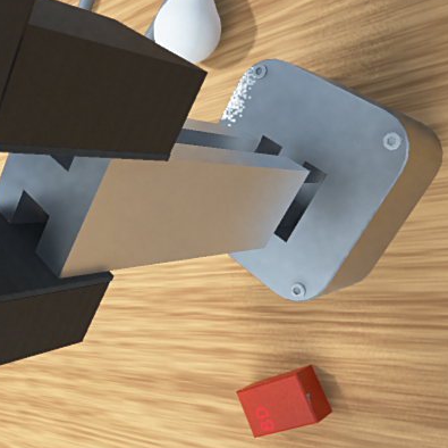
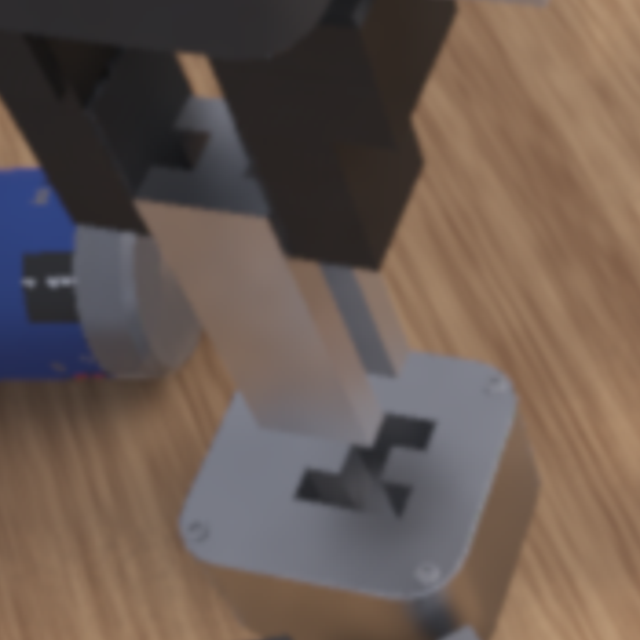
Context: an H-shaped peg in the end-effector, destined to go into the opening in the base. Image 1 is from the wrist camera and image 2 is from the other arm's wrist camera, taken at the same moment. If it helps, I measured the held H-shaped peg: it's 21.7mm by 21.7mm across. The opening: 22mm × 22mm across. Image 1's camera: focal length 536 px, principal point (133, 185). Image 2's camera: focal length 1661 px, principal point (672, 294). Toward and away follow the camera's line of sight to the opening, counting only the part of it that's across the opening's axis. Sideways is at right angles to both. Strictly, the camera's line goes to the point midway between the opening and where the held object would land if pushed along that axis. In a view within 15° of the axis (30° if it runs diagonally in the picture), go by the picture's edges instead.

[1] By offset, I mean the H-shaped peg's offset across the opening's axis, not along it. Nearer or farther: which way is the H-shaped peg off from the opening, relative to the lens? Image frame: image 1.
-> Nearer

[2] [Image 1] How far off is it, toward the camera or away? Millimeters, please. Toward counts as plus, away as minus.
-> +4.1 mm

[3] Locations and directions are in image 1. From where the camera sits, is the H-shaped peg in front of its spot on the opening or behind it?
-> in front
